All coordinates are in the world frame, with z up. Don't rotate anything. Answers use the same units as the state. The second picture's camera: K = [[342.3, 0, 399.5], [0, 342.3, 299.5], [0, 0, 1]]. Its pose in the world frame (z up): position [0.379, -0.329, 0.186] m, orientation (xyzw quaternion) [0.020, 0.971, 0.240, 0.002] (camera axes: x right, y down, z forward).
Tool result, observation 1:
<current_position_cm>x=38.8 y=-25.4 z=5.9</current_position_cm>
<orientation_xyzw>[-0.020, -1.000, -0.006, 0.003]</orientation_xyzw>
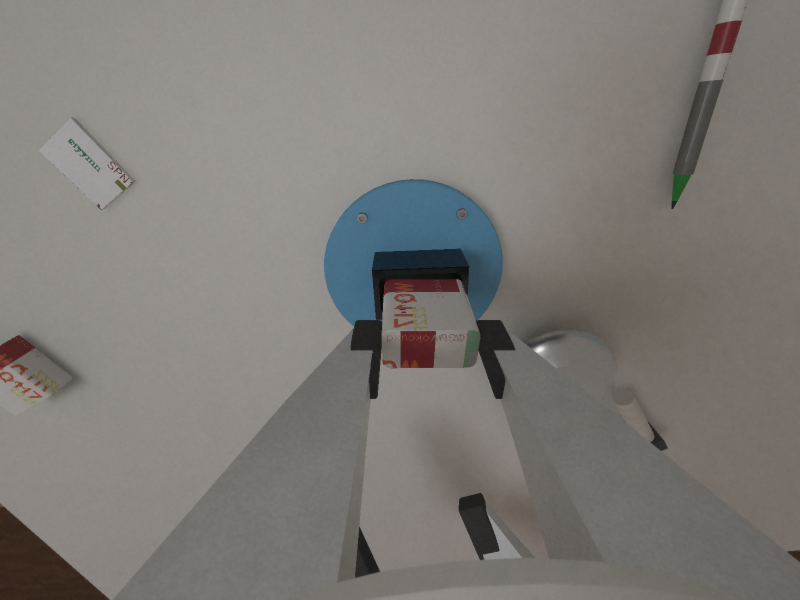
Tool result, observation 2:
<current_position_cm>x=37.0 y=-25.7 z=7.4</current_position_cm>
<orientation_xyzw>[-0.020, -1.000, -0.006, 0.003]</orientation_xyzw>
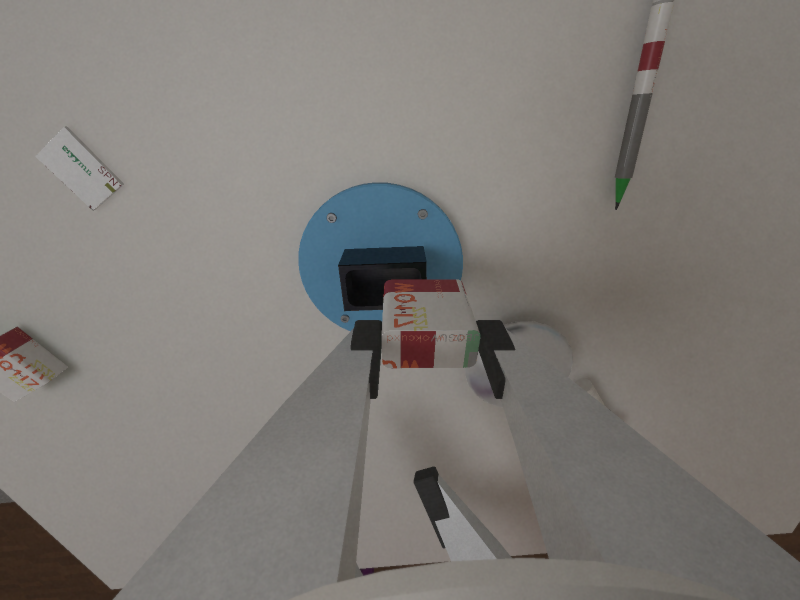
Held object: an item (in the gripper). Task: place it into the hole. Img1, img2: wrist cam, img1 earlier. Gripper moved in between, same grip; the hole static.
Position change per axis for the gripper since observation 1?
x=-1.8 y=-0.3 z=1.5

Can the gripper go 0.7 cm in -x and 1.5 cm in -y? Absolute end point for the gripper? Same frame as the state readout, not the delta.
x=36.3 y=-27.2 z=7.4
